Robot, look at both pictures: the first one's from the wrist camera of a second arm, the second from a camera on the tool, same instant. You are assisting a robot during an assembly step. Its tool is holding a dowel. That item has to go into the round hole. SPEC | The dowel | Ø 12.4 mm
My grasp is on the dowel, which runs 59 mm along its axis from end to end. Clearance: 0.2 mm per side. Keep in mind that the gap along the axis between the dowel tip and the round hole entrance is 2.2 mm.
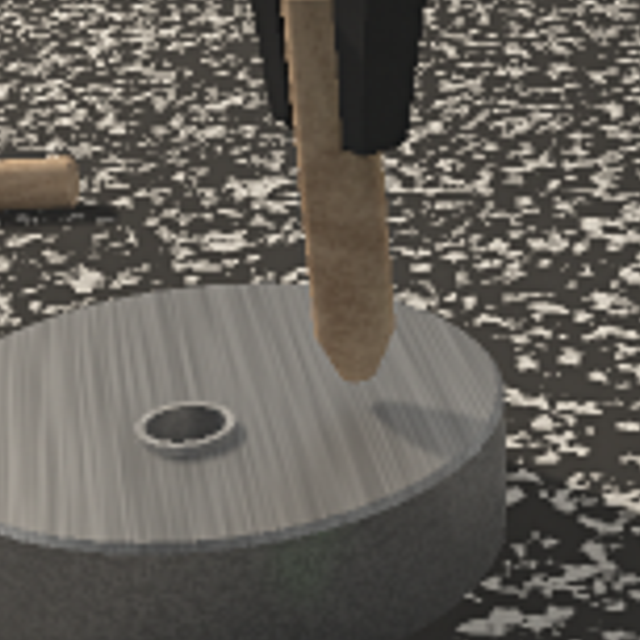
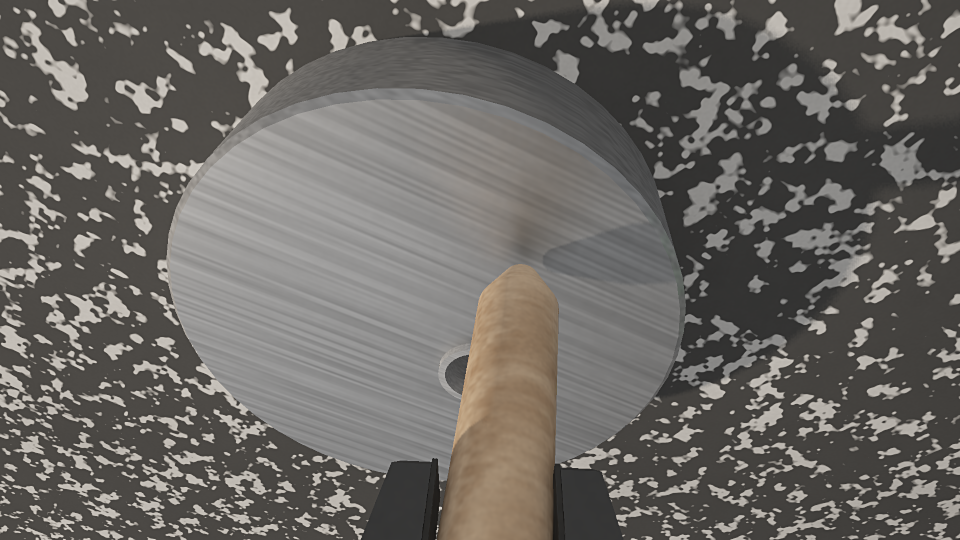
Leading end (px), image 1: (358, 374)
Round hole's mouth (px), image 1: (185, 423)
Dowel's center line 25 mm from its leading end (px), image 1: (345, 220)
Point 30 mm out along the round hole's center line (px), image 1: (165, 238)
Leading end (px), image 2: (521, 277)
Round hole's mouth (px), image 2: (477, 377)
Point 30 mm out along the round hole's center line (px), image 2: (462, 521)
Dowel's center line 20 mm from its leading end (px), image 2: (512, 368)
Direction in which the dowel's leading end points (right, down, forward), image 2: [0.12, -0.62, 0.77]
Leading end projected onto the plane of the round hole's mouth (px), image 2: (521, 269)
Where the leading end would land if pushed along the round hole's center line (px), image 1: (358, 387)
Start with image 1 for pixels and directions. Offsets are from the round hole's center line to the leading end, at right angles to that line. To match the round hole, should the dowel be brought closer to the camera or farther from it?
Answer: Closer
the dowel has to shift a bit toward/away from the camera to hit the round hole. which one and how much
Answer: toward, 7.5 mm
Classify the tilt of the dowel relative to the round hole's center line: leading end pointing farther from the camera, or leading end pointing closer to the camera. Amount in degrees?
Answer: 1.6 degrees closer
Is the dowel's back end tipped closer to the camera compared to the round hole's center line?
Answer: No
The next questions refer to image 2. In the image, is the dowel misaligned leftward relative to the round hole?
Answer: No
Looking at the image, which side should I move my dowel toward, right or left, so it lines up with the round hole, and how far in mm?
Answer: Left, 6.4 mm
